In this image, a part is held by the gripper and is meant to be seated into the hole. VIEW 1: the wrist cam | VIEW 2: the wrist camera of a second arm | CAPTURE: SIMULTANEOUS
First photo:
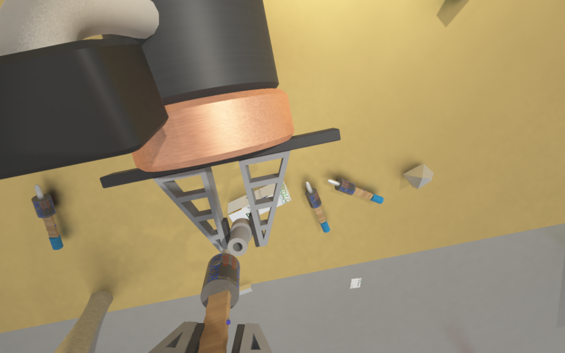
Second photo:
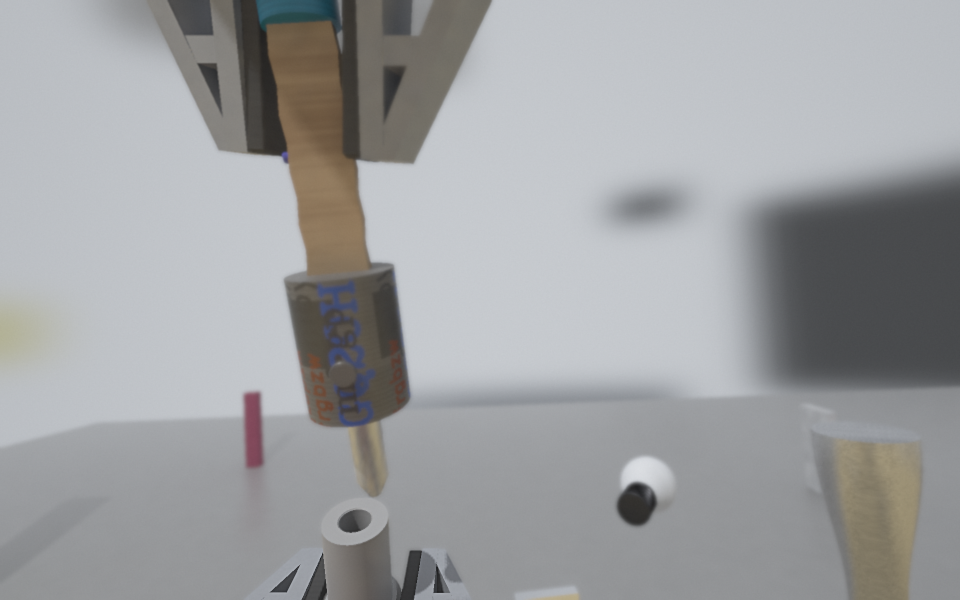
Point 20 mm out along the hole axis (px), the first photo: (231, 269)
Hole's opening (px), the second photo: (355, 519)
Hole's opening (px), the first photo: (237, 247)
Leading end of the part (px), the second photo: (375, 492)
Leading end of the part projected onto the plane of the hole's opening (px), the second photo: (377, 532)
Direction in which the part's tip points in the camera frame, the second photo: [0.08, 0.97, 0.23]
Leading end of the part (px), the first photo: (226, 250)
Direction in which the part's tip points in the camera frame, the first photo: [-0.13, -0.24, 0.96]
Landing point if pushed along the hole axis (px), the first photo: (228, 244)
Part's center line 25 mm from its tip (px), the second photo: (349, 327)
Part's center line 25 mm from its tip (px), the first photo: (221, 283)
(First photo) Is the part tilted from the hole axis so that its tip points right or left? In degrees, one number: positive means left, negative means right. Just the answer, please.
+6
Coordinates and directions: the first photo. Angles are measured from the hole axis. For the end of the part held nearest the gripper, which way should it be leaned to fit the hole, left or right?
left
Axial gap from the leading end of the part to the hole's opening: 6.9 mm
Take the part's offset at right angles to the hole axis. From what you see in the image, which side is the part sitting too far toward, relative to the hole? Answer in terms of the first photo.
The left
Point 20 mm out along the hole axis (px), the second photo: (346, 401)
